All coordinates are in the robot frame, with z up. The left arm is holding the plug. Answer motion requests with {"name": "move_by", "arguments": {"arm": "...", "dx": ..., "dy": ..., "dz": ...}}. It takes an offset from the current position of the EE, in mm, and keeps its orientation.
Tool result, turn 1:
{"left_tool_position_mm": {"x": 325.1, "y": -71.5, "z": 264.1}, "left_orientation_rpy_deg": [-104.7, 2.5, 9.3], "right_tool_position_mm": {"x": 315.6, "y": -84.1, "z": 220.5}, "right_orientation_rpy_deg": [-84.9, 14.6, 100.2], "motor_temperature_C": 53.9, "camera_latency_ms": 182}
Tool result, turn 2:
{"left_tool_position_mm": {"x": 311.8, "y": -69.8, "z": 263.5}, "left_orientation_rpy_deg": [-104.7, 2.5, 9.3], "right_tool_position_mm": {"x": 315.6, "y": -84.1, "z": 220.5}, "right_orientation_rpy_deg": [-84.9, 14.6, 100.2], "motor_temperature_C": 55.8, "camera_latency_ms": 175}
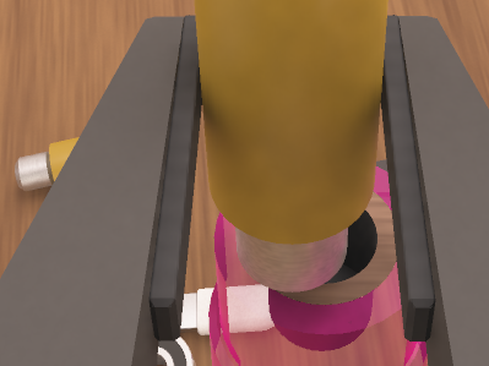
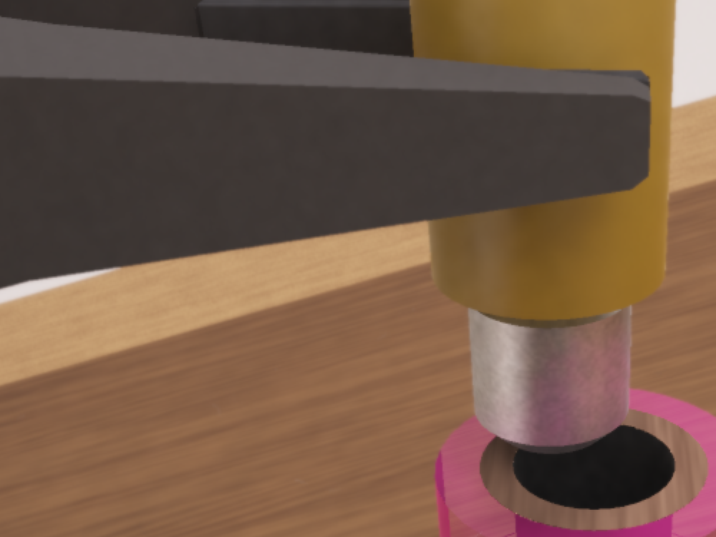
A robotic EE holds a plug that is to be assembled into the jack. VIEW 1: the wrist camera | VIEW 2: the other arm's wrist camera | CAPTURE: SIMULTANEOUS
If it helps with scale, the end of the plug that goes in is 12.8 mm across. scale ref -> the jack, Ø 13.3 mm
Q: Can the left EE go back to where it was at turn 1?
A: {"name": "move_by", "arguments": {"arm": "left", "dx": 13.3, "dy": -1.7, "dz": 0.6}}
